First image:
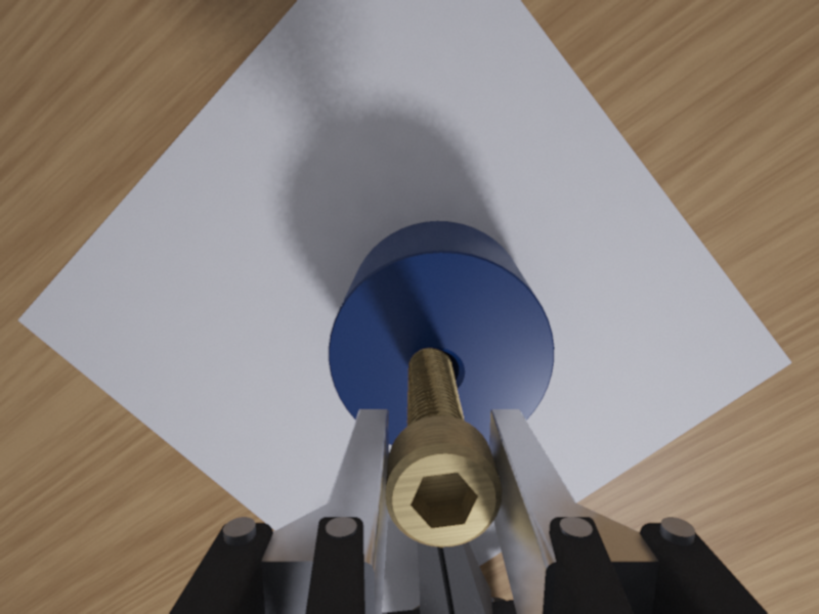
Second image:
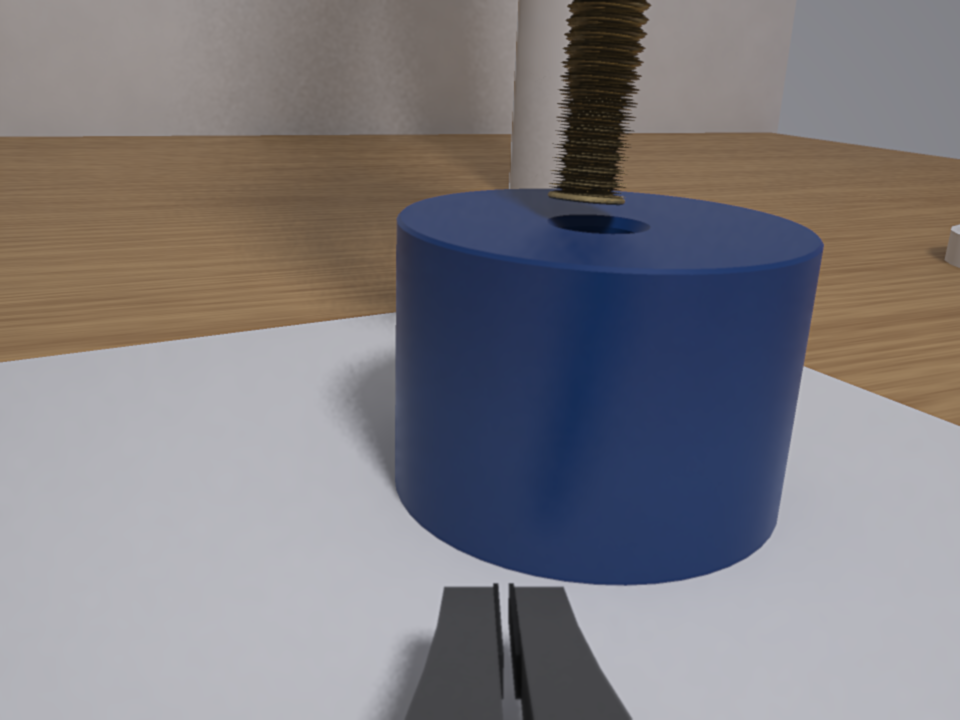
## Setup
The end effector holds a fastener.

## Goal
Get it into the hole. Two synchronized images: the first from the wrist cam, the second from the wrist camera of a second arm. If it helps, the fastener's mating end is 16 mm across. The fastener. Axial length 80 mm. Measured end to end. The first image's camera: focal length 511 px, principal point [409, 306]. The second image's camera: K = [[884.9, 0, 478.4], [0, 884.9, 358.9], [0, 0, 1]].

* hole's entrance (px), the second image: [598, 223]
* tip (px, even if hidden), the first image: [429, 367]
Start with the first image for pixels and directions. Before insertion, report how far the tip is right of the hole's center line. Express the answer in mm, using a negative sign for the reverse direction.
-3
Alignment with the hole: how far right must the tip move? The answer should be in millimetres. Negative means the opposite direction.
3
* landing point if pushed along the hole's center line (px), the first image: [429, 363]
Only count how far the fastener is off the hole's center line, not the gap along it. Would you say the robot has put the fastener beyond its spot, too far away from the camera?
No
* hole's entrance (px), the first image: [437, 372]
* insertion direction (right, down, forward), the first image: [0.03, -0.34, 0.94]
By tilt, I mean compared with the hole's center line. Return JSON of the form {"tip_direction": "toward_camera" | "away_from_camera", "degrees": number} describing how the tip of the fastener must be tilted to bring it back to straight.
{"tip_direction": "toward_camera", "degrees": 6.3}
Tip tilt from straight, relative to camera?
6.3° away from the camera.
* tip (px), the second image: [585, 201]
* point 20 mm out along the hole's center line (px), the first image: [438, 399]
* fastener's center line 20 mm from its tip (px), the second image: [598, 96]
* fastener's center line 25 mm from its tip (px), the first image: [432, 395]
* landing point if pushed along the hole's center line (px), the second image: [584, 219]
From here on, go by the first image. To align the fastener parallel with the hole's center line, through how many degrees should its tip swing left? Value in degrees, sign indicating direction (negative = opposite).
-2.1
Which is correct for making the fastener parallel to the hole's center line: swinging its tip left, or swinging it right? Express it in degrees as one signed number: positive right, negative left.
2.1
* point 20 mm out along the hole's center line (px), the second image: [607, 118]
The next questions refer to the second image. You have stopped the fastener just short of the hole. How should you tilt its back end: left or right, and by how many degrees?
Left, 2.3°
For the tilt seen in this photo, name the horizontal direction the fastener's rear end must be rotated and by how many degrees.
Left, 2.3°
